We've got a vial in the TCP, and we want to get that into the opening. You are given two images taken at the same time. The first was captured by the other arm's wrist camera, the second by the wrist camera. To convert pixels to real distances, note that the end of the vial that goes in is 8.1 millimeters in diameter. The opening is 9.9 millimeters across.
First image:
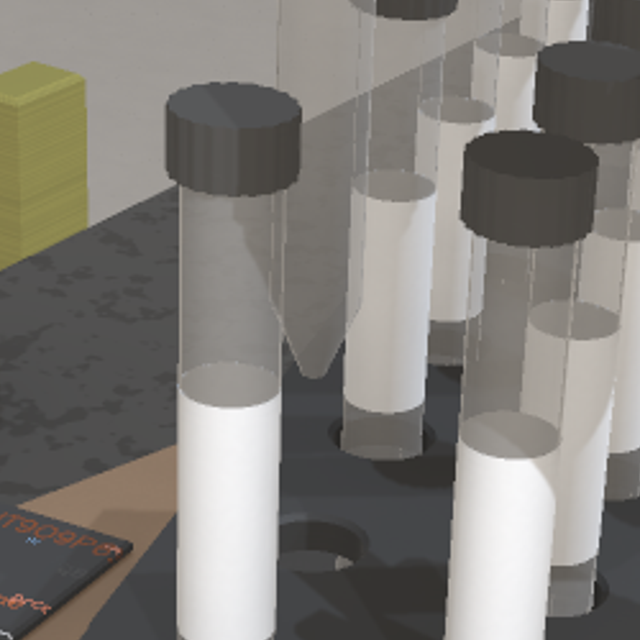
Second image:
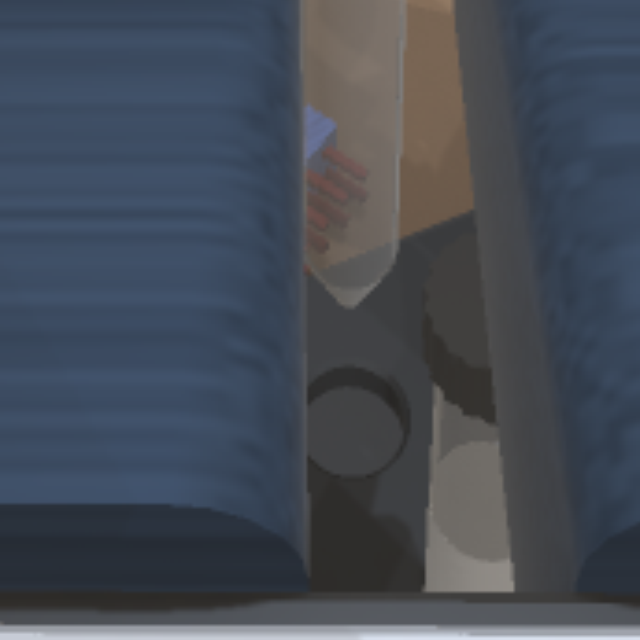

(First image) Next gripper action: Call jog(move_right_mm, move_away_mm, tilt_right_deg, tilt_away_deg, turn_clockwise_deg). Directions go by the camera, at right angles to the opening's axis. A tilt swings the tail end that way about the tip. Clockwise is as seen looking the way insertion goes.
jog(0.3, 0.1, 0, 0, 0)
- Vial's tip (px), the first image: (313, 373)
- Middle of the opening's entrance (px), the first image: (310, 541)
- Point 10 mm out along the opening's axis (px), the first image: (314, 448)
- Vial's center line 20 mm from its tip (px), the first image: (320, 166)
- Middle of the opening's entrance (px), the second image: (350, 416)
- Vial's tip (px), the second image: (348, 296)
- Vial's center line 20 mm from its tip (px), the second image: (350, 144)
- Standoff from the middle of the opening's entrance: 17.7 mm
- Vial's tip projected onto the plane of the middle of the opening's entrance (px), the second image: (347, 414)
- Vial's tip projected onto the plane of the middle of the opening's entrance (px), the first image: (307, 541)
